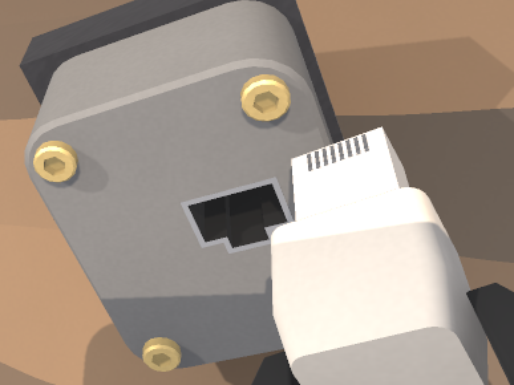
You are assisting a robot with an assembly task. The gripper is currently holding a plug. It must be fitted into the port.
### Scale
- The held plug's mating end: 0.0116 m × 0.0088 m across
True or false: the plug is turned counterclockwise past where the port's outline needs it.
True
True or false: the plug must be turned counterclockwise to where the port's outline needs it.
False
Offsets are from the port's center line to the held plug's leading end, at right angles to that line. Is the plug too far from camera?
No
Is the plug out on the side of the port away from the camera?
No
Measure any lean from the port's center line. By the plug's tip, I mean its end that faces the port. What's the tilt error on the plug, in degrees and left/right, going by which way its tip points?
4° right
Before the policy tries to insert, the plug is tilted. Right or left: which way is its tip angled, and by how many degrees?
Right, 4 degrees
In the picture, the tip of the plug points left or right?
right
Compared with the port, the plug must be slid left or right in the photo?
Left
